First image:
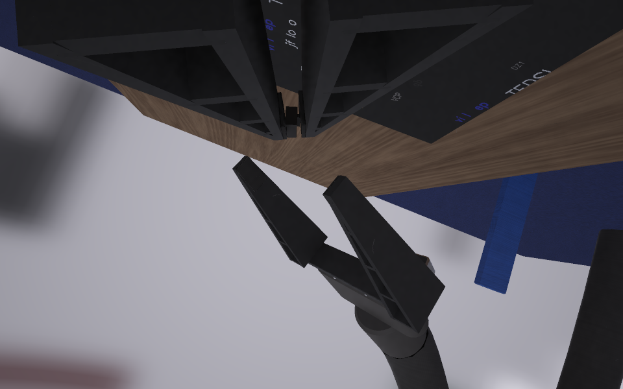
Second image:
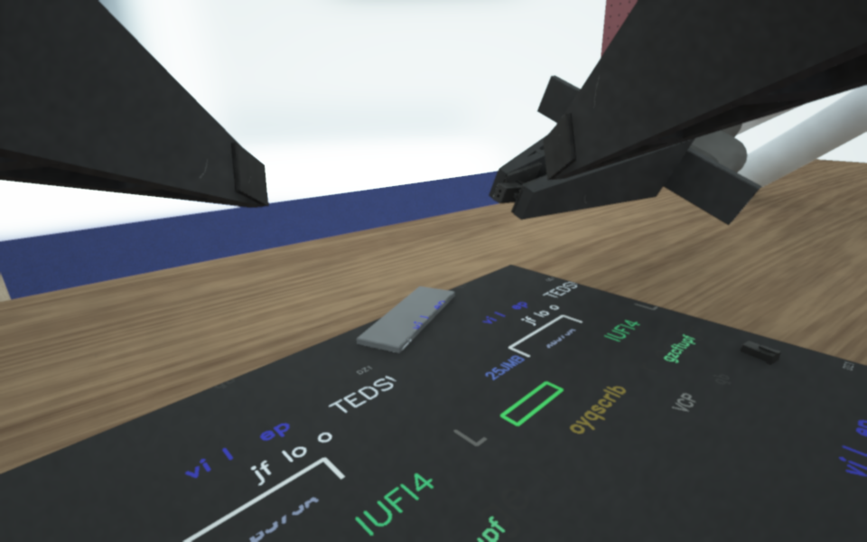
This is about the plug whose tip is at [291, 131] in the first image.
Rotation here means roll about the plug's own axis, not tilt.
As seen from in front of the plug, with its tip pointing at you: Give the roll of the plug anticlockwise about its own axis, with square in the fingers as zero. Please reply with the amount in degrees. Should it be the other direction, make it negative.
7.2
